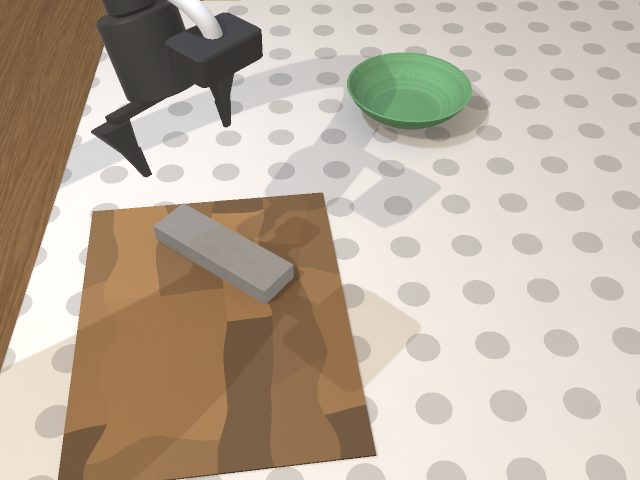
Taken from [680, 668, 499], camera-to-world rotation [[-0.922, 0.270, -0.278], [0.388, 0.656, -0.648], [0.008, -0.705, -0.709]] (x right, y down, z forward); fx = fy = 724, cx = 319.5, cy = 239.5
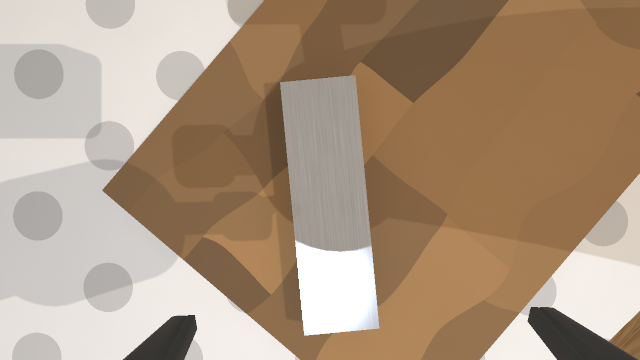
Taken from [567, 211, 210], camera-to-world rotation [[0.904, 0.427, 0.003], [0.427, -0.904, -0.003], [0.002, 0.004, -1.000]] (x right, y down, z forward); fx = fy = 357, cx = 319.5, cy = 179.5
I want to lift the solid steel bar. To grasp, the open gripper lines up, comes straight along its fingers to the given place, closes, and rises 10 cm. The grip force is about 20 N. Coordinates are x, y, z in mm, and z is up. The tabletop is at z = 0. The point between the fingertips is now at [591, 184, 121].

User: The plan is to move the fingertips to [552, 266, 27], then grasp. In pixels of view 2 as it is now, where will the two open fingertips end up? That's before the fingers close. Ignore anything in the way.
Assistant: [257, 70] and [419, 66]

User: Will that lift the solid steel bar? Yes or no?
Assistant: No

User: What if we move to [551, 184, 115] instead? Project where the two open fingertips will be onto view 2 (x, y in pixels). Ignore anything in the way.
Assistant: [66, 248] and [378, 240]

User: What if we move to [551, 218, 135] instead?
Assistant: [71, 120] and [462, 111]
